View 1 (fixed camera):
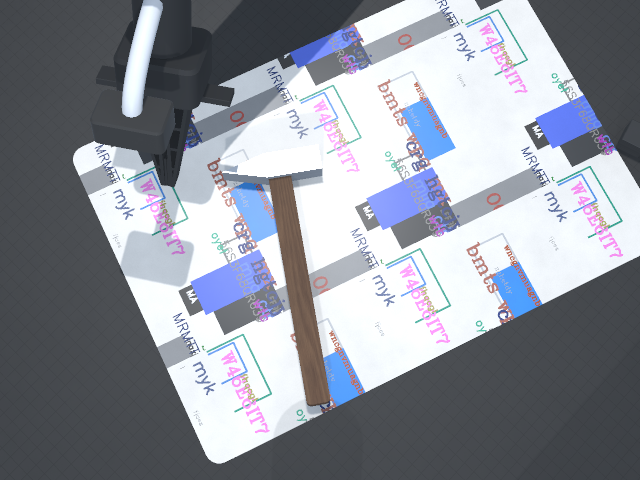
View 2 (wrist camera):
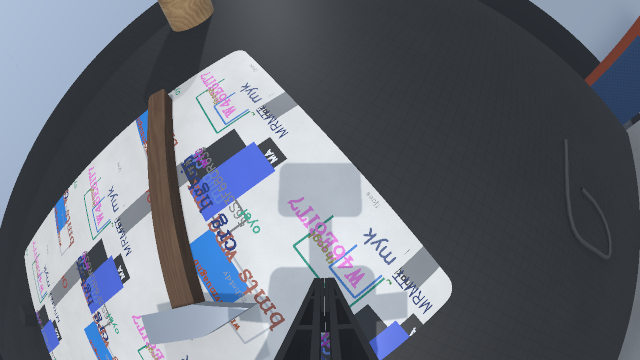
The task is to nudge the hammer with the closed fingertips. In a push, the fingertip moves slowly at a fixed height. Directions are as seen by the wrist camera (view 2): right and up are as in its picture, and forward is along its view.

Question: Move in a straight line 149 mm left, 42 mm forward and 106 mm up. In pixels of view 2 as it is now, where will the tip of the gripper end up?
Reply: (152, 131)

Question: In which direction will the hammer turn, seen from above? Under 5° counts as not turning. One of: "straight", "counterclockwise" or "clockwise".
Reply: counterclockwise
